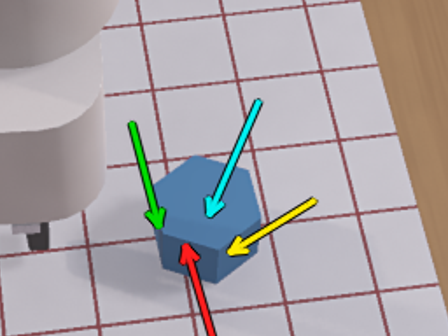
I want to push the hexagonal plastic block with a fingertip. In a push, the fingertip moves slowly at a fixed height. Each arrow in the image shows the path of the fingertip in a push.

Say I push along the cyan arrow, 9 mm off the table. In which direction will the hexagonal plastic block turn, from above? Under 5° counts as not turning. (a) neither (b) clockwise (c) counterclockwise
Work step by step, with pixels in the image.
The push goes from (258, 102) to (209, 214).
In the image, it goes mostly down.
The center of mass is at (205, 219). Projected to the push's height, it's at (204, 225).
The push's line passes through the center of mass.
Pushing down, through the center of mass, slides it with almost no turn.
Answer: a
